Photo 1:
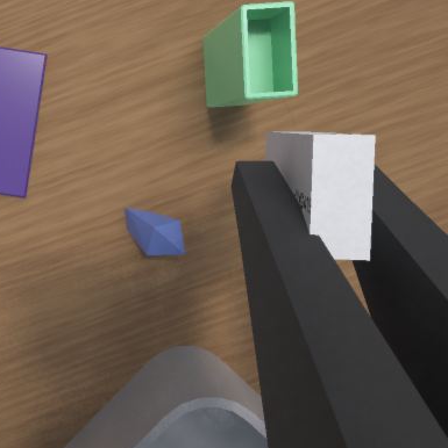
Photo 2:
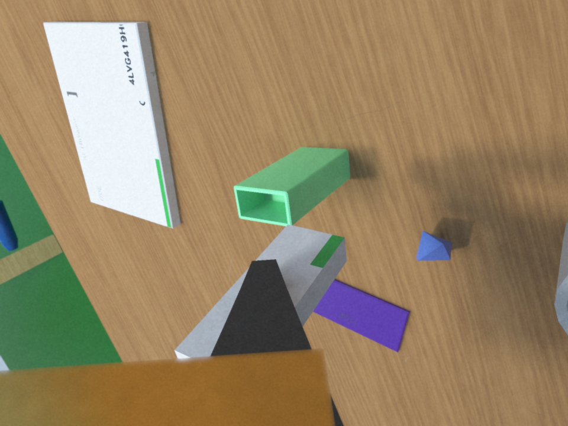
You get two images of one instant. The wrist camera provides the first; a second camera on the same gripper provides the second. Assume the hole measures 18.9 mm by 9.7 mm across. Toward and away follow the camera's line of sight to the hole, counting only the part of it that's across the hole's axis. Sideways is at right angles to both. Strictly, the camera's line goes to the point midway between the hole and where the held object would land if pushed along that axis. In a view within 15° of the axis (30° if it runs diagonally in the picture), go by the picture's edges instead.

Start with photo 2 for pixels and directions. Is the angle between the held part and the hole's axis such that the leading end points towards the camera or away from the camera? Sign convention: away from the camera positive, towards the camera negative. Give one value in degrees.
-5
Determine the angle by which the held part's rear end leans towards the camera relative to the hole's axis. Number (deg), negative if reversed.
-5
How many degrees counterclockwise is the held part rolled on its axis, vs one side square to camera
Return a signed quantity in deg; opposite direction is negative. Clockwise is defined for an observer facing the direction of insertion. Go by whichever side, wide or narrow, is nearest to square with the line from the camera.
34
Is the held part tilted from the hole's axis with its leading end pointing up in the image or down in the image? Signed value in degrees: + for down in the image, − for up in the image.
-7
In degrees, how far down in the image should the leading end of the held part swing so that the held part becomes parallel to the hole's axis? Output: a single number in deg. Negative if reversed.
7
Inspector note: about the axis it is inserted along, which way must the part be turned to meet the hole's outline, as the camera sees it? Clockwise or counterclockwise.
counterclockwise
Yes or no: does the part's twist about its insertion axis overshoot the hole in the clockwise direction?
Yes
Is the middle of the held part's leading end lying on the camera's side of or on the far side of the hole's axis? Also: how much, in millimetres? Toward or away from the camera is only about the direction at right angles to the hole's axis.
Camera's side, 19.7 mm
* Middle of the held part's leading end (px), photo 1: (284, 172)
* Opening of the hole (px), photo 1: (269, 50)
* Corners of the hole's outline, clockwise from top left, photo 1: (246, 9), (289, 6), (293, 90), (250, 93)
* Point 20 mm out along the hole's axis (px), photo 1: (301, 36)
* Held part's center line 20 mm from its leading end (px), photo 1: (303, 180)
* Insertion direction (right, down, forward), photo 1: [0.01, -0.07, 1.00]
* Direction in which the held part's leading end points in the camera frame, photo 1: [0.16, -0.08, 0.98]
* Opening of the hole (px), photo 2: (261, 206)
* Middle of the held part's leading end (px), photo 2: (316, 242)
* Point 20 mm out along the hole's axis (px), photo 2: (221, 233)
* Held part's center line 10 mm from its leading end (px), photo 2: (299, 265)
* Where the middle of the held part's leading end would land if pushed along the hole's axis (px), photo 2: (336, 223)
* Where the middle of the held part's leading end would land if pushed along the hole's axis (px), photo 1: (266, 169)
